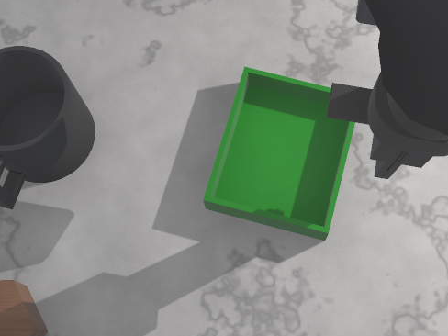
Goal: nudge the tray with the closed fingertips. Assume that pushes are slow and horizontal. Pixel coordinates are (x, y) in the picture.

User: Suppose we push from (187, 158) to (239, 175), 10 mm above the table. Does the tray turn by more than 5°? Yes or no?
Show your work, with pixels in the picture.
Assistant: In the picture, it goes mostly right.
The center of mass is at (283, 154).
The push's line passes below the center of mass.
Pushing right, below the center of mass, turns it counterclockwise.
Answer: Yes
